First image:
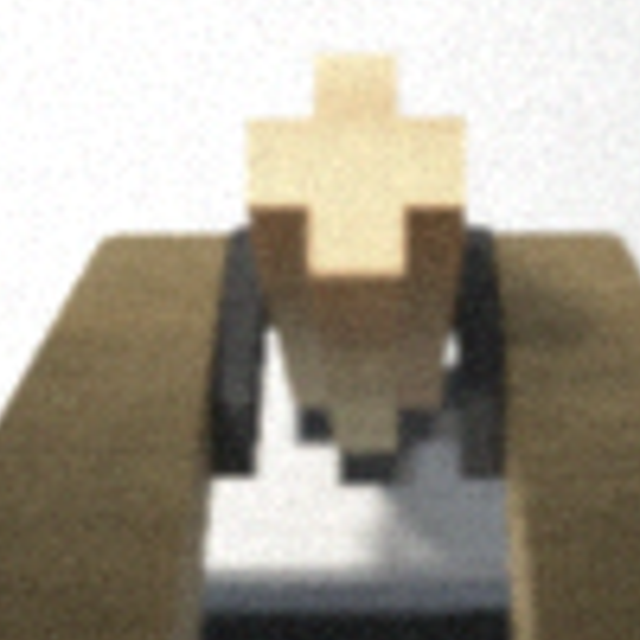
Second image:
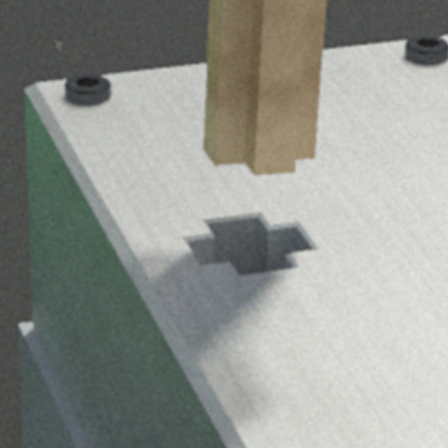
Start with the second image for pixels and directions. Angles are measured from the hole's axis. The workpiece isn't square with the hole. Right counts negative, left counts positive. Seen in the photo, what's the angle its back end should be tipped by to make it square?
2°
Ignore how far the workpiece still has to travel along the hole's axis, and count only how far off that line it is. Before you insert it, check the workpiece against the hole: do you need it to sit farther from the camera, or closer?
Closer
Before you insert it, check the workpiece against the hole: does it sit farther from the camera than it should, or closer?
Farther
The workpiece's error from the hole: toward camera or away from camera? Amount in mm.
Away from camera, 1 mm.
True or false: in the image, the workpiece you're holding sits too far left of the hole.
False
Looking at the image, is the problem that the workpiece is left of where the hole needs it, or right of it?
It's right of it.
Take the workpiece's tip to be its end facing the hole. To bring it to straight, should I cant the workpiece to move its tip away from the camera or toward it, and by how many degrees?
Tip away from the camera, 4°
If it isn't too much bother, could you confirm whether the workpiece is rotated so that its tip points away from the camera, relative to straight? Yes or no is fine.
No
